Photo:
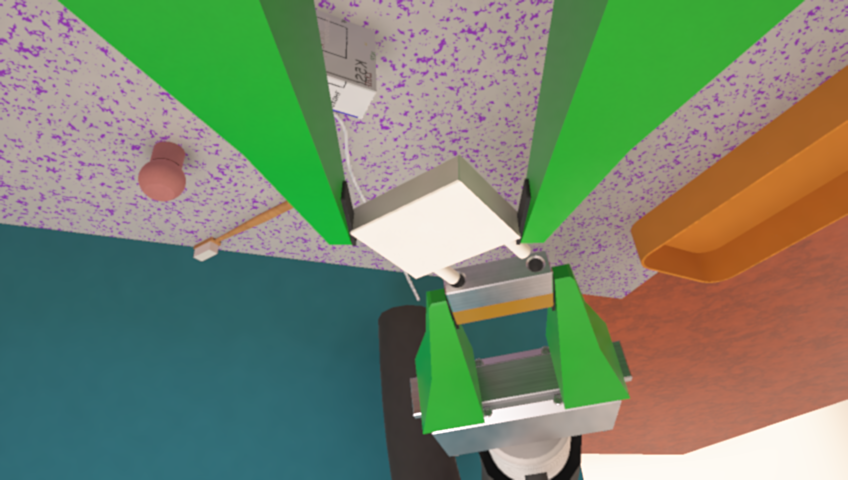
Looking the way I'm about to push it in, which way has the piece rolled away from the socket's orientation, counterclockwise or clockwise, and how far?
Clockwise, 7°.
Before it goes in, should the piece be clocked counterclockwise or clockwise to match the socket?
counterclockwise
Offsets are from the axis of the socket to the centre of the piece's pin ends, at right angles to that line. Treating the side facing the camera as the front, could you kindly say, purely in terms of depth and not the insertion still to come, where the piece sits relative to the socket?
In front of it
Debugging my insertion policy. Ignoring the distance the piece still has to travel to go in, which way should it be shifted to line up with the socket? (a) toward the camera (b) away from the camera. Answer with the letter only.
b
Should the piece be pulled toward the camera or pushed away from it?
pushed
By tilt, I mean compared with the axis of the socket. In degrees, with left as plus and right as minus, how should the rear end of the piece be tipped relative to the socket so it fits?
-26°
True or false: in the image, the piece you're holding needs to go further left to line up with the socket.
False
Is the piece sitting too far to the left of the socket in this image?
Yes
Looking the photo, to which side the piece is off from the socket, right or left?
Left
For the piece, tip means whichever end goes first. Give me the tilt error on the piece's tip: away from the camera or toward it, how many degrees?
Toward the camera, 6°
